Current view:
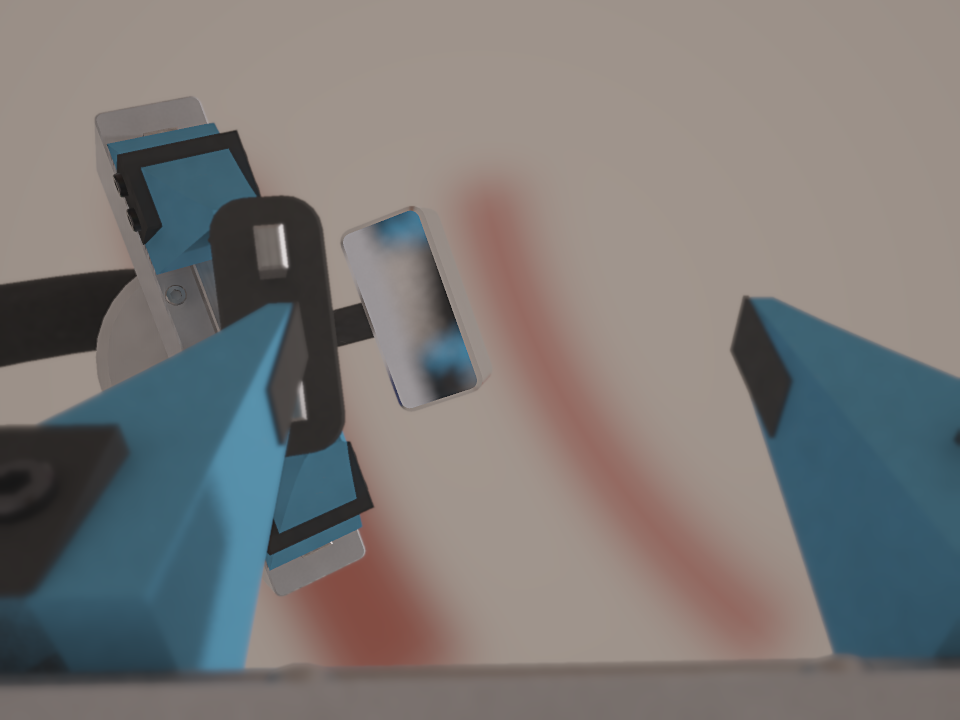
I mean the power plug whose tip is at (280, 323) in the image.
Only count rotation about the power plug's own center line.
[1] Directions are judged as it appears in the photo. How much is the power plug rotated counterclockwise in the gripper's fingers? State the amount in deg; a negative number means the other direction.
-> -13

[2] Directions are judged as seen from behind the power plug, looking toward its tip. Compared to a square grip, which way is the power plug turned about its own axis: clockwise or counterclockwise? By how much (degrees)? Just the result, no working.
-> Counterclockwise, 13°
